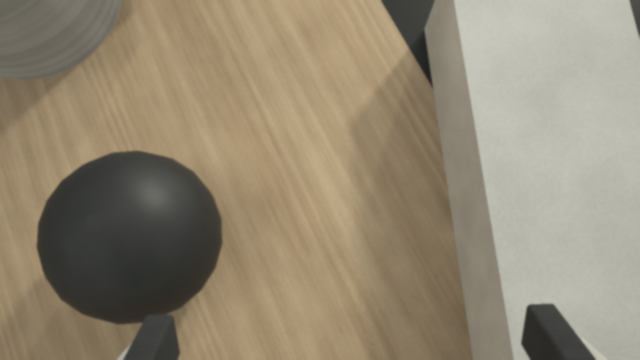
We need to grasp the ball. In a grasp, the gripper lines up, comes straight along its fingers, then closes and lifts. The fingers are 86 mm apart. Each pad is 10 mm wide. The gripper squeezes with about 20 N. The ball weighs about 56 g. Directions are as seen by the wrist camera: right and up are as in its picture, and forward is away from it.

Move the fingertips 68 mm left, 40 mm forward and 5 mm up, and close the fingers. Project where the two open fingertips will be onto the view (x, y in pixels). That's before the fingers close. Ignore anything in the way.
(10, 279) and (265, 272)

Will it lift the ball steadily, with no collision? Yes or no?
Yes
